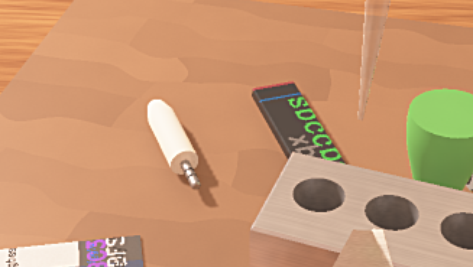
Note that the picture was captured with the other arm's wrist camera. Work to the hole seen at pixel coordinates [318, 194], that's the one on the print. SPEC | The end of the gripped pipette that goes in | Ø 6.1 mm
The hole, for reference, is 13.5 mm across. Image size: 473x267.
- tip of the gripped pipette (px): (360, 118)
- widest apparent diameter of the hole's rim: 53 px
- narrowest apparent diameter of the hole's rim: 34 px
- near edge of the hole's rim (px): (317, 212)
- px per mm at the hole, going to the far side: 2.5
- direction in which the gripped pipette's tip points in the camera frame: [0.00, 0.60, 0.80]
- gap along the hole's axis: 28 mm
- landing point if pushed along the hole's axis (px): (350, 210)
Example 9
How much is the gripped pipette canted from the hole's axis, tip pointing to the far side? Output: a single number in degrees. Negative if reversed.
11
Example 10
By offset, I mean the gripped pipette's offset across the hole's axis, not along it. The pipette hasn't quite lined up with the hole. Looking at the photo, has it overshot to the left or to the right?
It has overshot to the right.
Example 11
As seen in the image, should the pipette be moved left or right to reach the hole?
Left
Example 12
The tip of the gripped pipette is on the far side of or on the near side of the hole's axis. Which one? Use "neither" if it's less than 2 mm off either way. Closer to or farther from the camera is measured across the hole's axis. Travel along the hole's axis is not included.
near side
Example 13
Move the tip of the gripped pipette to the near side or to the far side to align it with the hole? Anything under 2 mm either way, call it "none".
far side
